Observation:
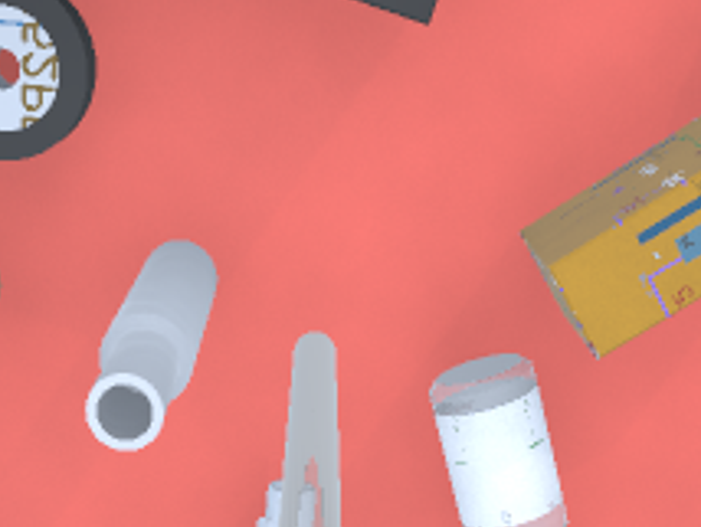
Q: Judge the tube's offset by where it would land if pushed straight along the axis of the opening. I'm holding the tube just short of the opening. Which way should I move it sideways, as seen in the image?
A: Left.

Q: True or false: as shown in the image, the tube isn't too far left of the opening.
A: True

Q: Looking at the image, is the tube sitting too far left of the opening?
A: No

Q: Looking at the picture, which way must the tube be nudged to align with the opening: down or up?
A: Down

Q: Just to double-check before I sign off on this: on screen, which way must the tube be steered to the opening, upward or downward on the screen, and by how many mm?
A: Downward, 14 mm

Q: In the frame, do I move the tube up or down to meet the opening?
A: down
